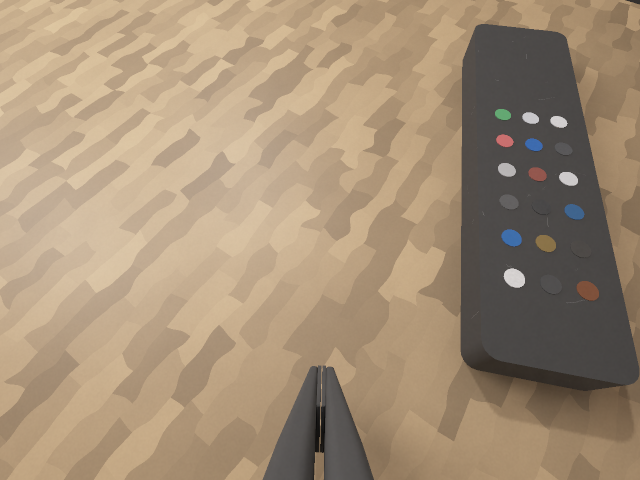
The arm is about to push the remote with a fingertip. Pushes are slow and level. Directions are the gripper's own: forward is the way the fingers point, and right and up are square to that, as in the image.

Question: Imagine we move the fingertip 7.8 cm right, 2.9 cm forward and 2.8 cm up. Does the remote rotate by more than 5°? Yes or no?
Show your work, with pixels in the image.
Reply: The push goes from (321, 386) to (538, 274).
In the image, it goes mostly right.
The center of mass is at (523, 166). Projected to the push's height, it's at (527, 161).
The push's line passes below the center of mass.
Pushing right, below the center of mass, turns it counterclockwise.
Answer: Yes

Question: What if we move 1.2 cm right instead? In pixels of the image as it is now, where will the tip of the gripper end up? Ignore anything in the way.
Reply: (361, 388)

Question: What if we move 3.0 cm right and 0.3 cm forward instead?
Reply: (415, 383)

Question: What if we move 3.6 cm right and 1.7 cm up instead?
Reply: (442, 343)
